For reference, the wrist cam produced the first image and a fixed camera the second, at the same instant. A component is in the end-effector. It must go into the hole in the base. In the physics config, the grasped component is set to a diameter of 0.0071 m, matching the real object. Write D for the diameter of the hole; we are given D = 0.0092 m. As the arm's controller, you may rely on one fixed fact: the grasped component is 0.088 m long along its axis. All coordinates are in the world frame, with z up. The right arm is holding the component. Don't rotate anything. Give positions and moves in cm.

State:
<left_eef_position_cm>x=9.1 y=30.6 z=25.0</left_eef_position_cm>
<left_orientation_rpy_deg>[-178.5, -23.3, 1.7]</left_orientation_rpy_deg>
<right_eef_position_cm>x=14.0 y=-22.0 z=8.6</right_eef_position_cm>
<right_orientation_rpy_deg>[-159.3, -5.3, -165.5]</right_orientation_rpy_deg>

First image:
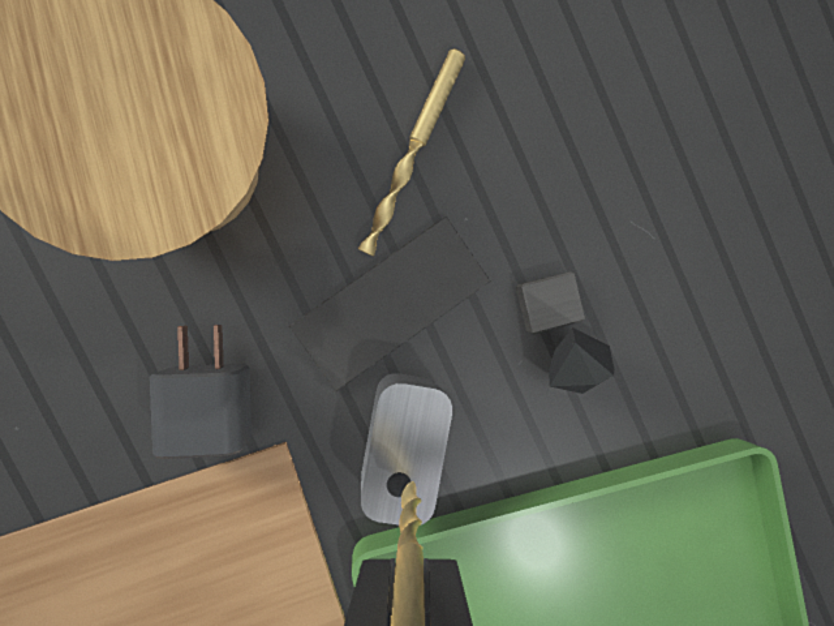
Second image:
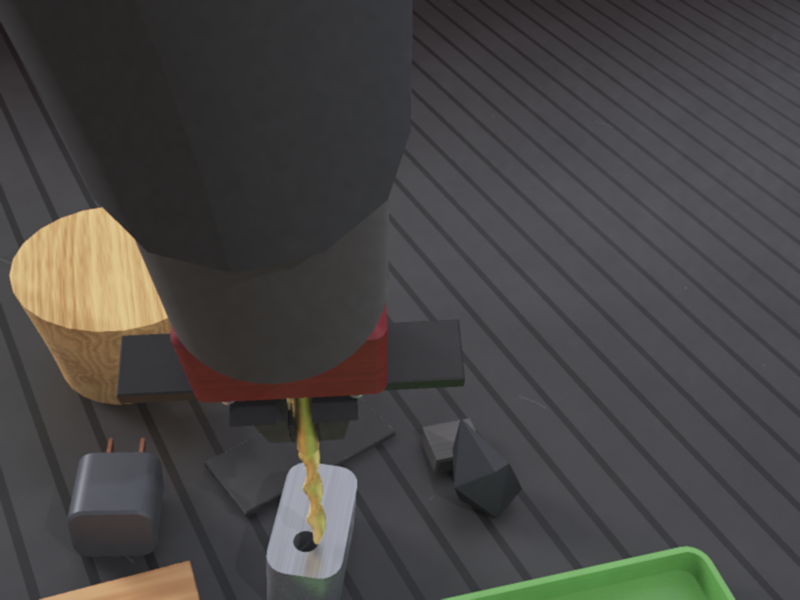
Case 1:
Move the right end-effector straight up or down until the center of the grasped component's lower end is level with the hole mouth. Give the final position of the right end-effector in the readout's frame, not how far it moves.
x=14.0 y=-22.0 z=8.2

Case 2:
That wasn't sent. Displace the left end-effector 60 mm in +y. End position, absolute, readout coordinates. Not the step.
x=9.1 y=36.6 z=25.0

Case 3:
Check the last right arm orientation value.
[-159.3, -5.3, -165.5]
